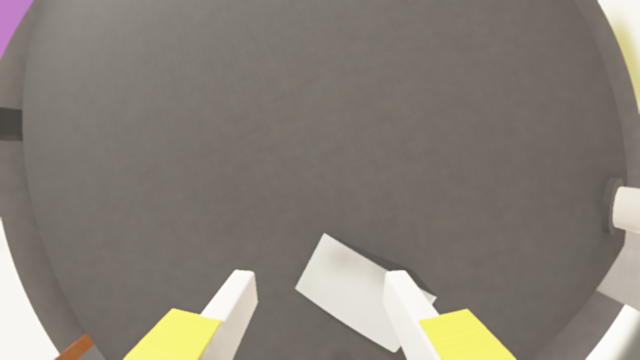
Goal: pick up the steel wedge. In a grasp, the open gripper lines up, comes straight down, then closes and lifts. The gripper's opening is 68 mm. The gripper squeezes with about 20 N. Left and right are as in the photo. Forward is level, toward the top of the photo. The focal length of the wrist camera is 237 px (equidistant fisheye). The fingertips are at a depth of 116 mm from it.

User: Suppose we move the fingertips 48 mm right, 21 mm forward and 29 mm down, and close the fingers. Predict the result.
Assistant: The fingers miss it, and close on air.

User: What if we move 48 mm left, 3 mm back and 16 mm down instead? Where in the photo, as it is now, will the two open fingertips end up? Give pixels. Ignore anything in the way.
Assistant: (194, 272) and (296, 281)

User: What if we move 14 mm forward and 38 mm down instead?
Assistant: (269, 241) and (370, 241)
